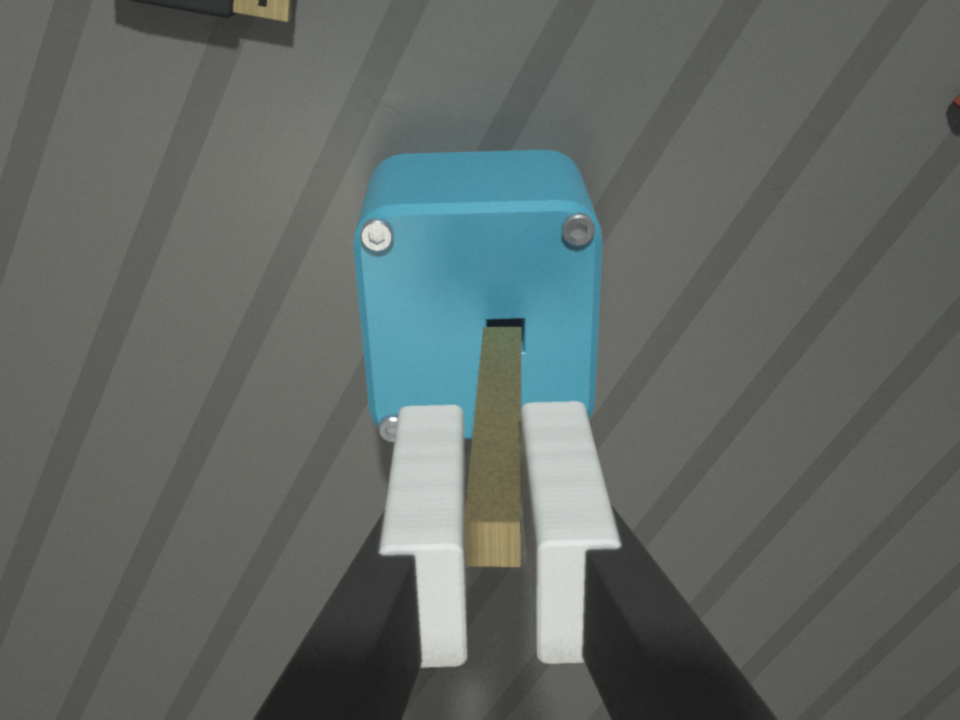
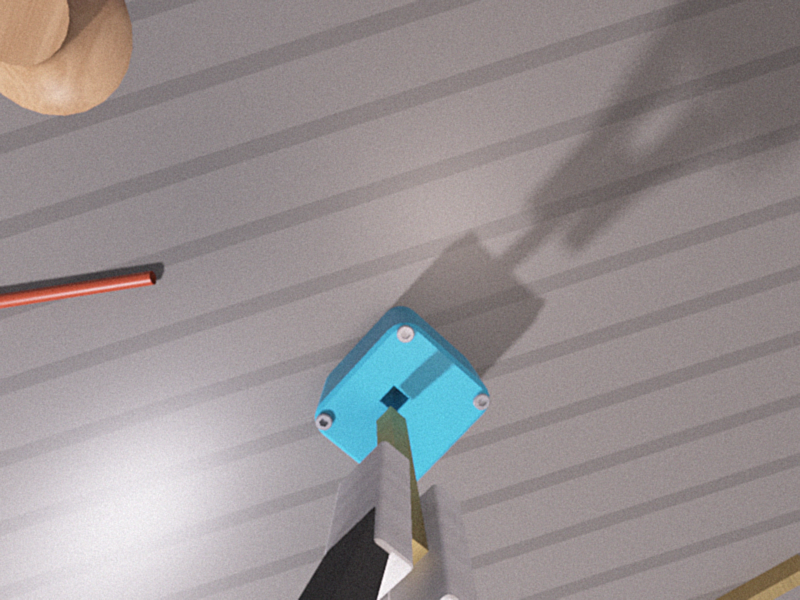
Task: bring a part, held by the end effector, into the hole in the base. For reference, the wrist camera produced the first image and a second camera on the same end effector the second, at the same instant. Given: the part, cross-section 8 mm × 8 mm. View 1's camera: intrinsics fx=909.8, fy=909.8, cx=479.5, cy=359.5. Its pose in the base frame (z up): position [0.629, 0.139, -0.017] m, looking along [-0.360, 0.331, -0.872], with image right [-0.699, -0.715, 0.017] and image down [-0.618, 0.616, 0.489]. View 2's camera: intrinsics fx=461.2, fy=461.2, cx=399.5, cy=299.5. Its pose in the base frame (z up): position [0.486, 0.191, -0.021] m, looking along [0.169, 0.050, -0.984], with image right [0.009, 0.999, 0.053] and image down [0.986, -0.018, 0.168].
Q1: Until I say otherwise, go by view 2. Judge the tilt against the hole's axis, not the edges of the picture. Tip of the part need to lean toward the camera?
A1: No
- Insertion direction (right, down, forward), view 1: [-0.02, -0.49, 0.87]
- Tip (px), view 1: [502, 344]
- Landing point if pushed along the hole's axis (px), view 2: [390, 408]
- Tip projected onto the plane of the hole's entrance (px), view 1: [500, 321]
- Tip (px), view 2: [391, 419]
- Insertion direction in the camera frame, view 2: [-0.05, -0.17, 0.98]
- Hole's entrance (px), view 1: [505, 336]
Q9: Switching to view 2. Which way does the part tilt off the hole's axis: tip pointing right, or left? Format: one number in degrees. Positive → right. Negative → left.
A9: -1
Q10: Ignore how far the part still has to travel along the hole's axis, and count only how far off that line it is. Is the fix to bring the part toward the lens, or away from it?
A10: Toward the lens, 3 mm.
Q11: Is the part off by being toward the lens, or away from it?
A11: Away from the lens, 3 mm.
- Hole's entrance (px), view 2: [394, 399]
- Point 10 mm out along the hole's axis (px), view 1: [507, 358]
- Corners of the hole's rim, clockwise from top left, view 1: [486, 320], [524, 319], [524, 352], [487, 353]
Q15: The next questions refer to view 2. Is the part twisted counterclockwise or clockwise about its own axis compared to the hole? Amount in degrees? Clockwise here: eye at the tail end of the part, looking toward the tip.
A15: 0°
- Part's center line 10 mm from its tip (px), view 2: [392, 433]
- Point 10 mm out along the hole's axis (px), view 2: [395, 409]
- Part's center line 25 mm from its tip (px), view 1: [499, 404]
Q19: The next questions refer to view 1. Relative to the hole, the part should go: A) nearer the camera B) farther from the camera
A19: B
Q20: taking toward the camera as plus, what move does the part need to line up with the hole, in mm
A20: -4 mm
